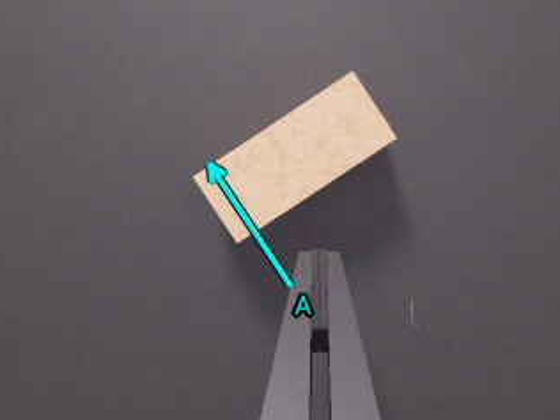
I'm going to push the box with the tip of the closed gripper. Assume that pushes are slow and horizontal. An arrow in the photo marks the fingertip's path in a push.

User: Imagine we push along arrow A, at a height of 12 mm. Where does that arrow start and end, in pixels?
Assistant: From (290, 285) to (210, 165)

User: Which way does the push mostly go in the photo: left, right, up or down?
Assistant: up

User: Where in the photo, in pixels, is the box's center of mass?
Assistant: (296, 155)

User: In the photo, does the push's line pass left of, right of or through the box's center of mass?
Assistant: Left of it

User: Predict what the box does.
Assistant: It slides, and turns clockwise by about 40° (seen from above).
